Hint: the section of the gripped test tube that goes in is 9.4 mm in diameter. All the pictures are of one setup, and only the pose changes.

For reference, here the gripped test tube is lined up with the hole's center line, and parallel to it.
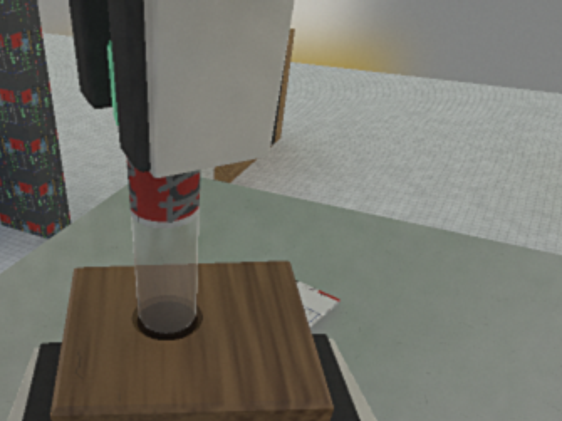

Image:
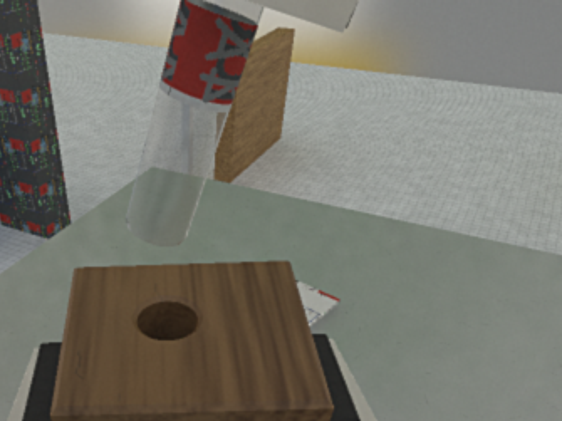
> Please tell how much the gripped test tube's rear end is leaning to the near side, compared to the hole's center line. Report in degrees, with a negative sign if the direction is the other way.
-6
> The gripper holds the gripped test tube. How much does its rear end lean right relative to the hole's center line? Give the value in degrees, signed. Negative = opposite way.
18
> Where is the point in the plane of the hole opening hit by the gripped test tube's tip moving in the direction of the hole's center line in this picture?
(157, 302)

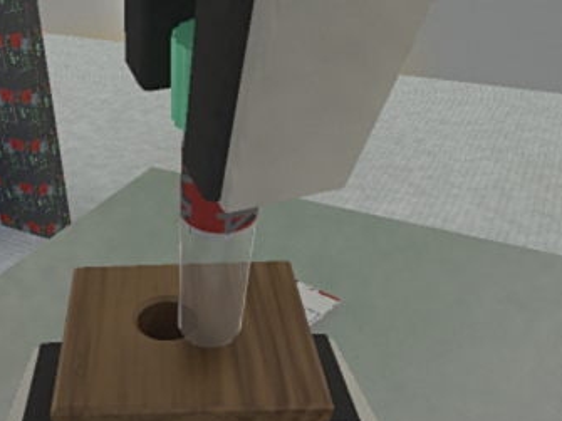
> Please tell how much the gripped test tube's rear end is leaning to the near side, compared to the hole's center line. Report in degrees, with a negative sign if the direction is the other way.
3
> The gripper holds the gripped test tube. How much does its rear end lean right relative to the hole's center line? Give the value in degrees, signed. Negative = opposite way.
1
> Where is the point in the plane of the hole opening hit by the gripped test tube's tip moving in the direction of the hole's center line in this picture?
(208, 341)

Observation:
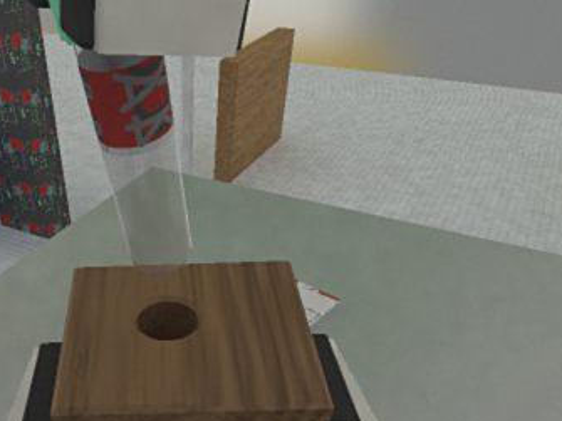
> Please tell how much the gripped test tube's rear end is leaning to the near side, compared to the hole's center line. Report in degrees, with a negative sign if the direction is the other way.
6
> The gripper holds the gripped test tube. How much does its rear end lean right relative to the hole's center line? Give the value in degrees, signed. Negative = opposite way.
-8
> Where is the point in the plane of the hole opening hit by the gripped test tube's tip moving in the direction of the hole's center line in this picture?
(163, 310)

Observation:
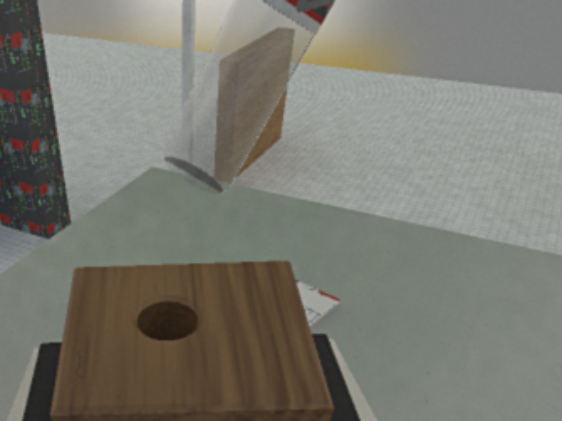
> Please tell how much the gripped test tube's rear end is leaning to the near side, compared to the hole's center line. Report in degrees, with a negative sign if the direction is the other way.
-9
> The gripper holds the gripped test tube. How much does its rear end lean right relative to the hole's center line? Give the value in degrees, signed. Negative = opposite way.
27
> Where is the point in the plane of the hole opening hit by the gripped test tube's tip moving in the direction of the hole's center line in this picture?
(190, 324)
